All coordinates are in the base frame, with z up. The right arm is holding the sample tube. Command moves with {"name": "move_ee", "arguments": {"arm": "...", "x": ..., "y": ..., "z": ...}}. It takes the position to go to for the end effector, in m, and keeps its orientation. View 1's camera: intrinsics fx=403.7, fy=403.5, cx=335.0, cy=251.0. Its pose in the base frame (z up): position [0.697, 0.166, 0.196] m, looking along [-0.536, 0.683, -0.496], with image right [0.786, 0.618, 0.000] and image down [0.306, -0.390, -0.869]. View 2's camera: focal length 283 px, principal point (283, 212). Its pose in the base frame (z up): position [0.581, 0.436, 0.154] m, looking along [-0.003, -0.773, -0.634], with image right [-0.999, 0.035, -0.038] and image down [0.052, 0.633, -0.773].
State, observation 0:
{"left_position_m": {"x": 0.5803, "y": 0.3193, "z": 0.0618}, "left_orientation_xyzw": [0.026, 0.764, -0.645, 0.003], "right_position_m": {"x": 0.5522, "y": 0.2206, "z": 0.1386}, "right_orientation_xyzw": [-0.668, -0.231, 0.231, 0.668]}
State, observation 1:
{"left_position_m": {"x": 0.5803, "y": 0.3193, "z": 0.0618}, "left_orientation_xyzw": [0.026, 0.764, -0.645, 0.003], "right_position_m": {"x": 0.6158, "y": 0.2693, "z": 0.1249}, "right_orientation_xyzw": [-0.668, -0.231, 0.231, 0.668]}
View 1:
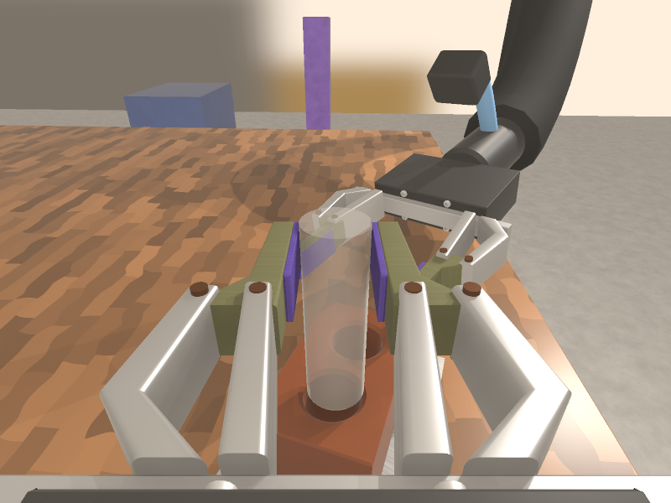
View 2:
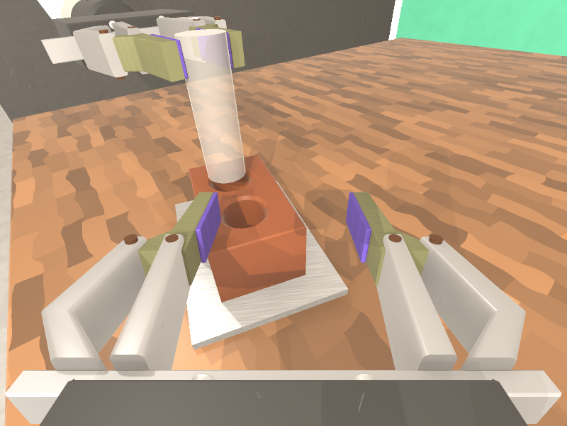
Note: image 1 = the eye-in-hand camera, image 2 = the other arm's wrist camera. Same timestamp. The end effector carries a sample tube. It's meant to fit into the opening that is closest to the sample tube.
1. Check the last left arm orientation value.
[0.026, 0.764, -0.645, 0.003]
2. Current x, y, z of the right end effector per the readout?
{"x": 0.6158, "y": 0.2693, "z": 0.1249}
